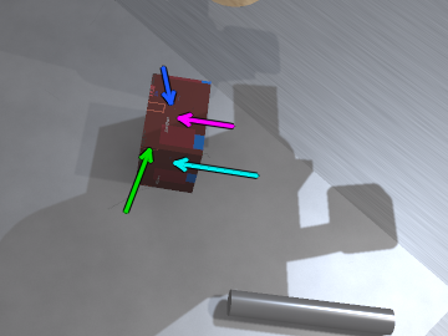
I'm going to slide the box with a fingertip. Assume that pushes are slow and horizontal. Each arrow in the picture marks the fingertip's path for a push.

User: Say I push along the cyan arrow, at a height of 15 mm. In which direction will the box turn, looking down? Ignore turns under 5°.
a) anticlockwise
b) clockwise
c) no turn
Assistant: b
